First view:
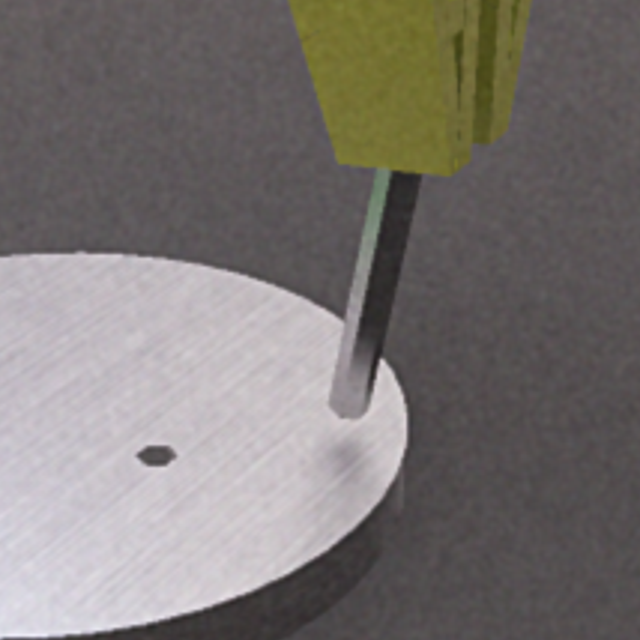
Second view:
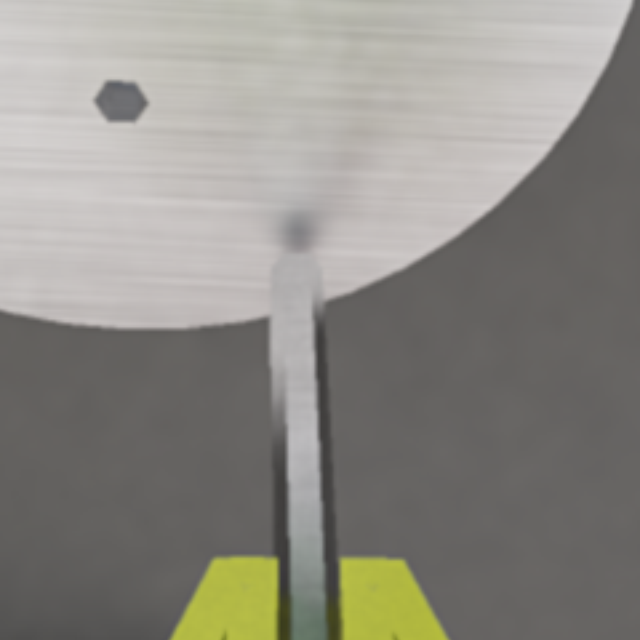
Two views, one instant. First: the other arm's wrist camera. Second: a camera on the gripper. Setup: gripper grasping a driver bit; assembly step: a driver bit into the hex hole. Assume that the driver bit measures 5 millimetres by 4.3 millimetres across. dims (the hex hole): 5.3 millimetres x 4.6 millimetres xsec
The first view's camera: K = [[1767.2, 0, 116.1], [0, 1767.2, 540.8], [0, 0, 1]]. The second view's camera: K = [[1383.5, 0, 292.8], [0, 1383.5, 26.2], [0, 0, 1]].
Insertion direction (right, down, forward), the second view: [0.01, -0.48, 0.87]
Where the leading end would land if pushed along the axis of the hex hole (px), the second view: (296, 248)
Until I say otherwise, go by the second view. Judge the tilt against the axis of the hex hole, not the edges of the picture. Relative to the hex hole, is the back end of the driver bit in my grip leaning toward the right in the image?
Yes
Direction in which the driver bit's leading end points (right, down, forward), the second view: [-0.02, -0.61, 0.79]
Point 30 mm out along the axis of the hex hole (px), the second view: (74, 320)
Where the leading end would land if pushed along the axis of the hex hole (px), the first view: (346, 430)
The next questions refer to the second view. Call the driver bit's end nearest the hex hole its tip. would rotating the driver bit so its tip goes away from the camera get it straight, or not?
yes
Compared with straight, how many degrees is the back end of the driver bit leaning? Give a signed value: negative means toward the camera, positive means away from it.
+8°
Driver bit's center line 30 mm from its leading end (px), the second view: (305, 550)
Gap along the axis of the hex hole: 2.8 mm
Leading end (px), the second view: (296, 266)
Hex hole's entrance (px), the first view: (156, 455)
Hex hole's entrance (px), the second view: (121, 101)
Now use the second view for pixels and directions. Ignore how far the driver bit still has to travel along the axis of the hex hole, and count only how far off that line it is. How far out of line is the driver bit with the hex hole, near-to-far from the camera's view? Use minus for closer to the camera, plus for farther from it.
+15.0 mm
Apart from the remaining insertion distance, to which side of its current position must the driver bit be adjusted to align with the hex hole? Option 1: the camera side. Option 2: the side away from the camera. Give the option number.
1
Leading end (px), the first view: (347, 410)
